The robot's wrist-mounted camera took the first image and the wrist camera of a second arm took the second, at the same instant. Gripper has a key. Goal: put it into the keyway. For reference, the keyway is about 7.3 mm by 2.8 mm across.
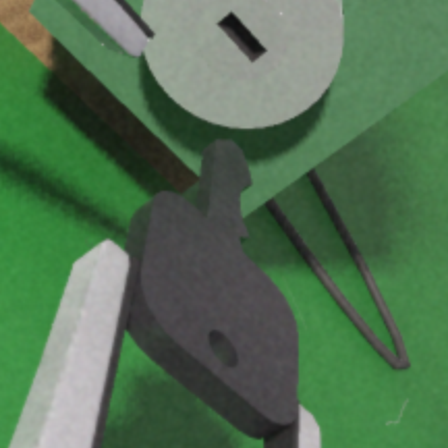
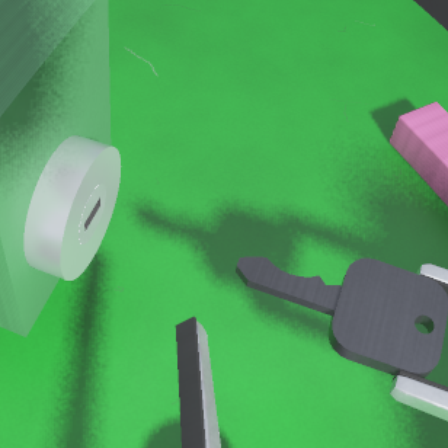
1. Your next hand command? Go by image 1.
It's lined up and straight, so slide it straight in.
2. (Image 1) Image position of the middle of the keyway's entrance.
(242, 37)
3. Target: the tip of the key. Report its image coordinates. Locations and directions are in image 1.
(230, 150)
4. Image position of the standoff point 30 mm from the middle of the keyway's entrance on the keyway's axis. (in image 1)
(229, 150)
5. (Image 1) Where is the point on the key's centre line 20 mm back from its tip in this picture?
(221, 249)
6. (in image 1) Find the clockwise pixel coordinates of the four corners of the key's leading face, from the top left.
(218, 150), (231, 140), (242, 151), (229, 161)
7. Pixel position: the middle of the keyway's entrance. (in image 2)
(92, 214)
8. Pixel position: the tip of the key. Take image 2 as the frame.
(237, 264)
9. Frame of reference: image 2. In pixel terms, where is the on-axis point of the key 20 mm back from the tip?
(337, 299)
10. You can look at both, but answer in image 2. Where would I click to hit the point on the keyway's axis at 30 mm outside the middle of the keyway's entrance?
(237, 264)
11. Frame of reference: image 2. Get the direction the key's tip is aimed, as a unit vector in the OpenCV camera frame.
[-0.92, -0.32, 0.23]
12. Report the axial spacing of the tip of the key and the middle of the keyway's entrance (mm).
30
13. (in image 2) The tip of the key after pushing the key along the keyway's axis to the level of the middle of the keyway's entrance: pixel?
(92, 213)
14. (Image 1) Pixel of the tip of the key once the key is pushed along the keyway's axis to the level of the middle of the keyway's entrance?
(243, 37)
